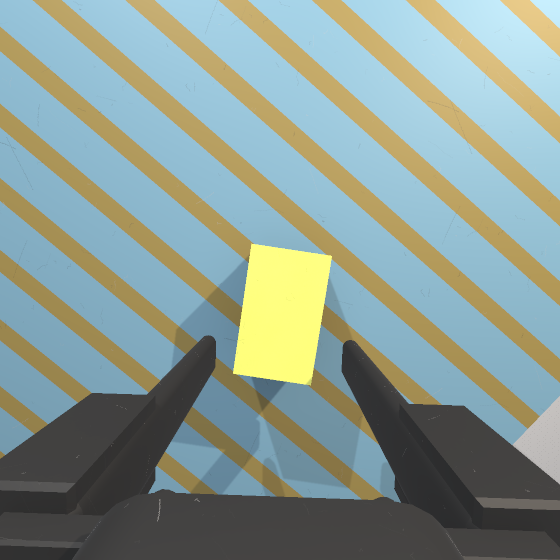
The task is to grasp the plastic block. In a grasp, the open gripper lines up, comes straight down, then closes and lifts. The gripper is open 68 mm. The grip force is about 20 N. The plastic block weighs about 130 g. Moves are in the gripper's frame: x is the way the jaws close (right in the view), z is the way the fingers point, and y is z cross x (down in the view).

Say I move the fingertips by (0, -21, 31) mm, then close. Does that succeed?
Yes

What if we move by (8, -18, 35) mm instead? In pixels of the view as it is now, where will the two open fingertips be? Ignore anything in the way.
(240, 310) and (344, 313)

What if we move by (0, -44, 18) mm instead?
(223, 271) and (339, 275)

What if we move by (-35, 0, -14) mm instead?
(140, 359) and (276, 364)
